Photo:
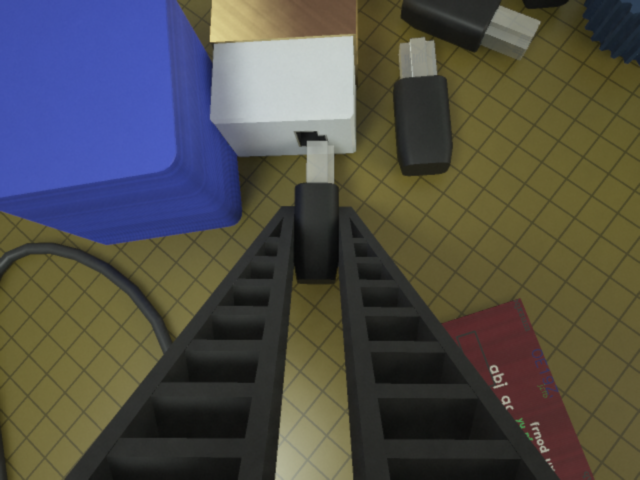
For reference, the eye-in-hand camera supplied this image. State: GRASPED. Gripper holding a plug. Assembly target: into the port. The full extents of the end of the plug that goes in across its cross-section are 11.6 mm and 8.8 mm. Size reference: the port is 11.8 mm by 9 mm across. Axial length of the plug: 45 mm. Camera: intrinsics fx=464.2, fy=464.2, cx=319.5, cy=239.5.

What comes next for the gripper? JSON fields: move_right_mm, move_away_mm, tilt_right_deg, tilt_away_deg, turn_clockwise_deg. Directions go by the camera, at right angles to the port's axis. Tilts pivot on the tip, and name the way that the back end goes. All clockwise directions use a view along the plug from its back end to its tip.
{"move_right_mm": -2.9, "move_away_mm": -4.4, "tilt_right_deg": 0, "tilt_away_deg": 0, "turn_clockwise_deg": -6}
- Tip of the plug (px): [317, 147]
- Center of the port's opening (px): [308, 138]
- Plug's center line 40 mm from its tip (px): [316, 265]
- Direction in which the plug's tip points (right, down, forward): [0.01, -0.98, 0.19]
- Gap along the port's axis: 1.1 mm
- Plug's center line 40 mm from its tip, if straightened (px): [316, 265]
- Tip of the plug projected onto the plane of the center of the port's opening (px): [317, 144]
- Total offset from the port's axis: 5.2 mm
